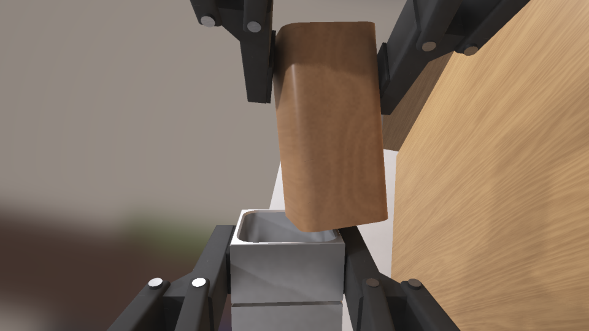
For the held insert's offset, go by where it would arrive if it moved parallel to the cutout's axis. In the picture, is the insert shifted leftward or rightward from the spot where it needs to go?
It's shifted rightward.
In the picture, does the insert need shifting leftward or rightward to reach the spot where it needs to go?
It needs shifting leftward.
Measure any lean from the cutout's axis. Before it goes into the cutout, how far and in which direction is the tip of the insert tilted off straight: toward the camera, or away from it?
4° toward the camera
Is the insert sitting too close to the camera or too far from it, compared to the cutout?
Too far
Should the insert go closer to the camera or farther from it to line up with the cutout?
Closer
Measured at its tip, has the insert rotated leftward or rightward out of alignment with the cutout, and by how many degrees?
Rightward, 6°
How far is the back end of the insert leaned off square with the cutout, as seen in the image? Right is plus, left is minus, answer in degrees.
-6°
